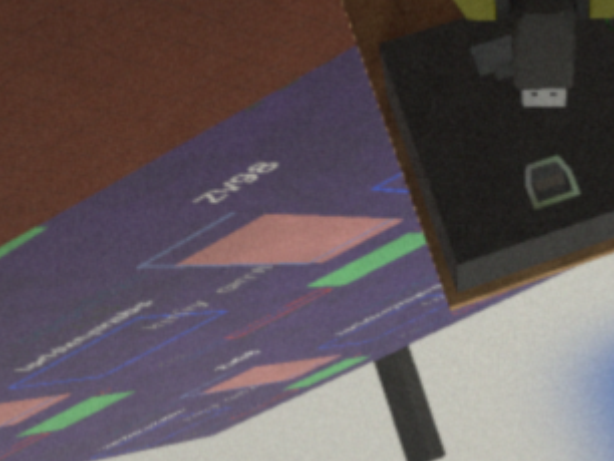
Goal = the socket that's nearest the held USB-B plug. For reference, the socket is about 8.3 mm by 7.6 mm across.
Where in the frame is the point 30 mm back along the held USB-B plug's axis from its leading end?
[542, 11]
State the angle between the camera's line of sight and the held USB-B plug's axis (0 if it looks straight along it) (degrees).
26 deg
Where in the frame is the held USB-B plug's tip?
[544, 89]
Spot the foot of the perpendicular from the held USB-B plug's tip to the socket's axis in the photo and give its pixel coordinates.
[562, 139]
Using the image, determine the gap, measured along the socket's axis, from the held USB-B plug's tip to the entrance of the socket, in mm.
28.1 mm
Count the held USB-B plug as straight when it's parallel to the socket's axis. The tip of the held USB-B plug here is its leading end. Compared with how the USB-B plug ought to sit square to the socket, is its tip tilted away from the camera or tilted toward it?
Toward it
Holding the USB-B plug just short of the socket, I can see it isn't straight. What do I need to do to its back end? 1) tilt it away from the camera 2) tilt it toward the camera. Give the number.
2
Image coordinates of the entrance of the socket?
[549, 180]
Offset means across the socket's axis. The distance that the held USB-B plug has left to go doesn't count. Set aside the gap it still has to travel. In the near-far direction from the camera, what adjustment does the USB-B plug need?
Move it nearer the camera.
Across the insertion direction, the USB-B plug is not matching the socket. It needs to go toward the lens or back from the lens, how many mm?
Toward the lens, 9.0 mm.
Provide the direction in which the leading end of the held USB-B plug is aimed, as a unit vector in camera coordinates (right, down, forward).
[0.00, 0.36, 0.93]
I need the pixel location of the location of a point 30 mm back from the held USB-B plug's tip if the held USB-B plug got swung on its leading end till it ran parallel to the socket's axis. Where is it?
[558, 25]
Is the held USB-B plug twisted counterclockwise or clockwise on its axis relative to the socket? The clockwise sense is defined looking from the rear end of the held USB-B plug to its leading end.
Clockwise
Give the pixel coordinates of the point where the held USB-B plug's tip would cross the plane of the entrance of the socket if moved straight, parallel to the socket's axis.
[533, 135]
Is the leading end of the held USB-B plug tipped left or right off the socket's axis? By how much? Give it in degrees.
Right, 6 deg
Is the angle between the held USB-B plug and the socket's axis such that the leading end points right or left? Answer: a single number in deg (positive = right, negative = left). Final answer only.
6
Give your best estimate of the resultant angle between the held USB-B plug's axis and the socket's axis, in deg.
7 deg
